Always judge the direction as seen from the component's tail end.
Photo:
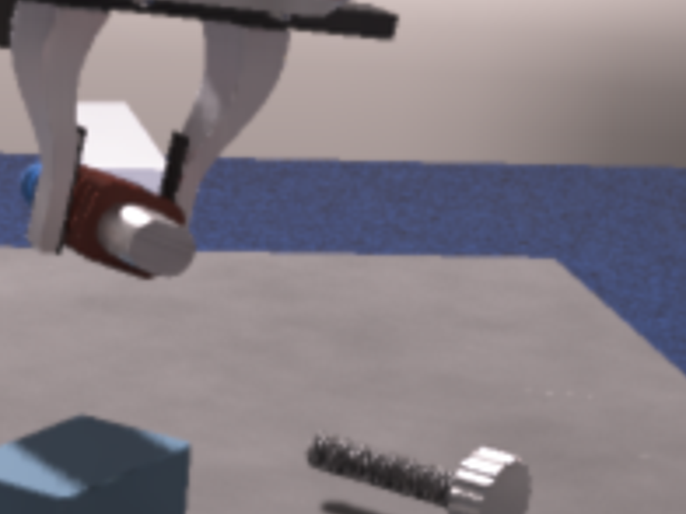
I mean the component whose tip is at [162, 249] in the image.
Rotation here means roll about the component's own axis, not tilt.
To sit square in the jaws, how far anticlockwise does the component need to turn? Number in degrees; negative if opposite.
-13
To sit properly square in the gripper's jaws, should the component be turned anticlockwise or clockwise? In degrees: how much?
13° clockwise
